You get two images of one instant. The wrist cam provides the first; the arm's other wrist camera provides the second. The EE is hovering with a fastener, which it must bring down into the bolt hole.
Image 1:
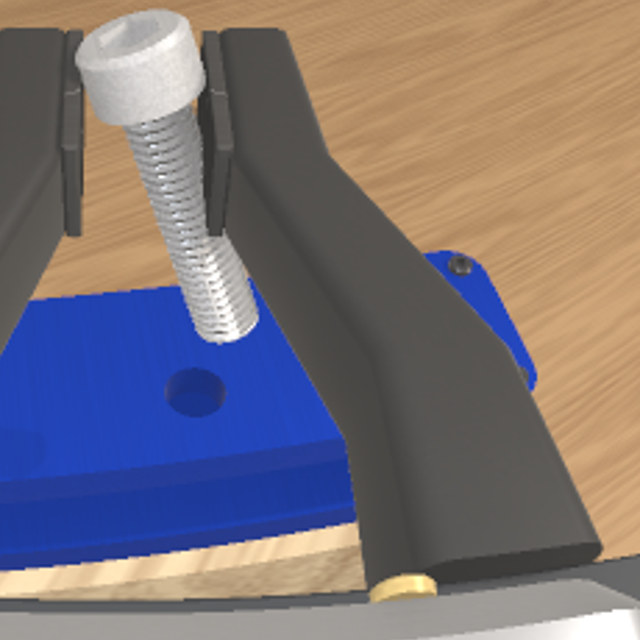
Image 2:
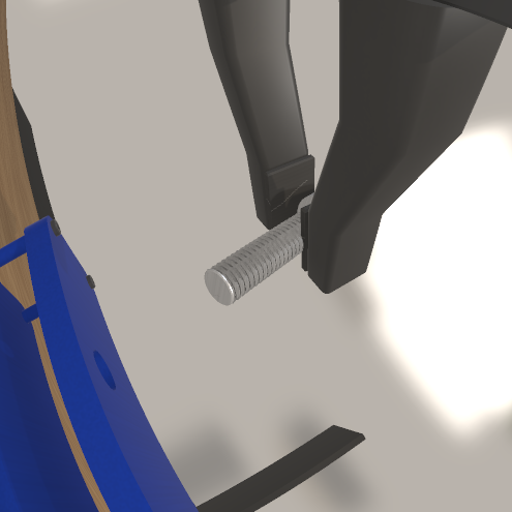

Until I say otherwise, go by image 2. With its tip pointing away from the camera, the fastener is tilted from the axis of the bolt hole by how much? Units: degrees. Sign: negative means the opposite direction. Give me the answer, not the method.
-20
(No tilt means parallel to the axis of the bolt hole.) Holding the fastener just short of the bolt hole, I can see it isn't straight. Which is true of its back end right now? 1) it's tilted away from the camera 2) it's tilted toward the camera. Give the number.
1
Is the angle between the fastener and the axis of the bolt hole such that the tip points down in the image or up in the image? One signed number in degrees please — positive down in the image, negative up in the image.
8
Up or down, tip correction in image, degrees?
Up 8°
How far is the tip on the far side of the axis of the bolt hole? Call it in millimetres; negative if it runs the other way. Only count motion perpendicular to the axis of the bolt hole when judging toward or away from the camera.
-10.7
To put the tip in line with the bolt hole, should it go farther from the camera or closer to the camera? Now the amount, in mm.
10.7 mm farther
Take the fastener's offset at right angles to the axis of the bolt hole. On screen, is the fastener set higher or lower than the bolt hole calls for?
higher
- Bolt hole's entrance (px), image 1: (195, 392)
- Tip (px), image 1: (227, 322)
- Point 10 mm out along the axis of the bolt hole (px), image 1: (198, 359)
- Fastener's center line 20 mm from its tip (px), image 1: (192, 218)
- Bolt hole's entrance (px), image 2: (104, 370)
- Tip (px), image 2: (217, 288)
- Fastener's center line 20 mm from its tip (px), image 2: (273, 250)
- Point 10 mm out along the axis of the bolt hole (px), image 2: (137, 352)
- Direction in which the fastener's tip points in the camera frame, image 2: [-0.59, 0.49, -0.65]
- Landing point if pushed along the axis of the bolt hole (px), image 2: (86, 355)
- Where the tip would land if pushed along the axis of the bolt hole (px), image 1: (211, 443)
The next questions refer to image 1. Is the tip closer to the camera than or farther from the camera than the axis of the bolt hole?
Closer
